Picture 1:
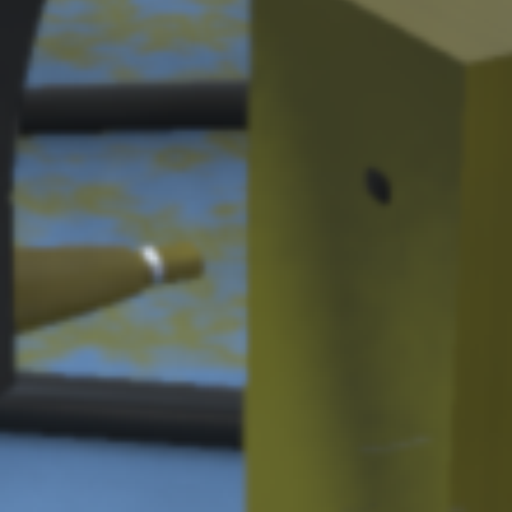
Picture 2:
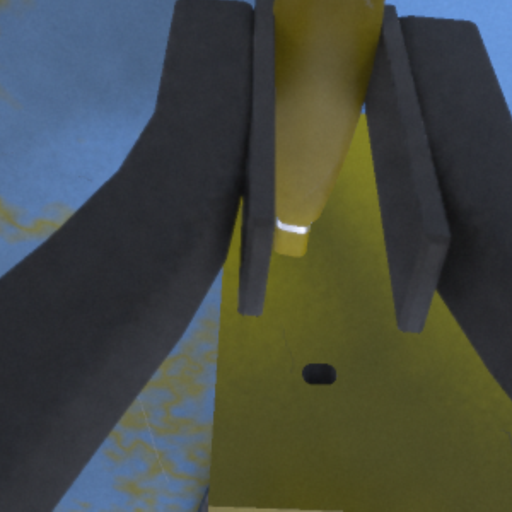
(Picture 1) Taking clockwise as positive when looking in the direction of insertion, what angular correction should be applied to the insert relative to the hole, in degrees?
-6.6°

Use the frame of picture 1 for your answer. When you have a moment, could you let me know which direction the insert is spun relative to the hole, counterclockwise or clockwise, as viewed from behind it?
Clockwise

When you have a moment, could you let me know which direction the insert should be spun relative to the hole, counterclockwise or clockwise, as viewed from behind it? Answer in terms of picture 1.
Counterclockwise

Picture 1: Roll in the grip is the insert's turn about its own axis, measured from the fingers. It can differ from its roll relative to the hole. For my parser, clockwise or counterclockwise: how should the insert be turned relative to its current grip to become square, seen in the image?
counterclockwise

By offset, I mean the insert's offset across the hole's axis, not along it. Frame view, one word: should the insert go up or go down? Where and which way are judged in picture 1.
up

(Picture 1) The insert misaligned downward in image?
Yes

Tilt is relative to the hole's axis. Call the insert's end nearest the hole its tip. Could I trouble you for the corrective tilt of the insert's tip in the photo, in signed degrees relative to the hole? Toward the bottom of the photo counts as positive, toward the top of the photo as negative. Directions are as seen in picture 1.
-3.9°

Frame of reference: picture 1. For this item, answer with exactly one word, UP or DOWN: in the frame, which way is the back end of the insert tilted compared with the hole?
UP

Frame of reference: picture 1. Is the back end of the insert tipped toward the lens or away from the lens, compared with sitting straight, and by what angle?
Away from the lens, 7.0°

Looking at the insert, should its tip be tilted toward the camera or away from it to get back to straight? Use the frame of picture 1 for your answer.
away

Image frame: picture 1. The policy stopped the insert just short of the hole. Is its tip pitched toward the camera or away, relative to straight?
Its tip is pitched toward the camera.

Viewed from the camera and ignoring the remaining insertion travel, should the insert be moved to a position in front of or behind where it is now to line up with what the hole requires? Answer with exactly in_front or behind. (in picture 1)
behind
